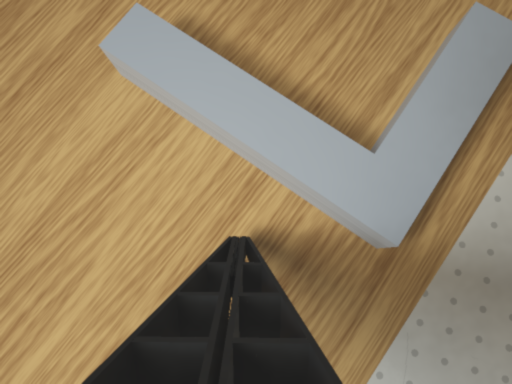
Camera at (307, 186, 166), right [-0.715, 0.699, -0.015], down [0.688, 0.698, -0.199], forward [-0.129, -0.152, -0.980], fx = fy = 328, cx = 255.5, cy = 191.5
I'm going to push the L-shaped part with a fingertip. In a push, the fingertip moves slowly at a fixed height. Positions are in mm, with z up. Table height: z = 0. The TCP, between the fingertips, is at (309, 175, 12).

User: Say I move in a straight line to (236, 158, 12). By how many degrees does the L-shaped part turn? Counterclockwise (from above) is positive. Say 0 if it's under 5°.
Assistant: 0
